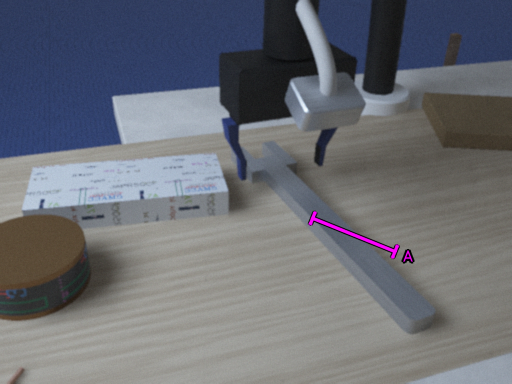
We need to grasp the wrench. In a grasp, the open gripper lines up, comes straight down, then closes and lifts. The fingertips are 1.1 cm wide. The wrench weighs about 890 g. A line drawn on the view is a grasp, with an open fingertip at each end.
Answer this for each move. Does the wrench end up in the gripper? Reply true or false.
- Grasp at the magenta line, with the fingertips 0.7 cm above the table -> false
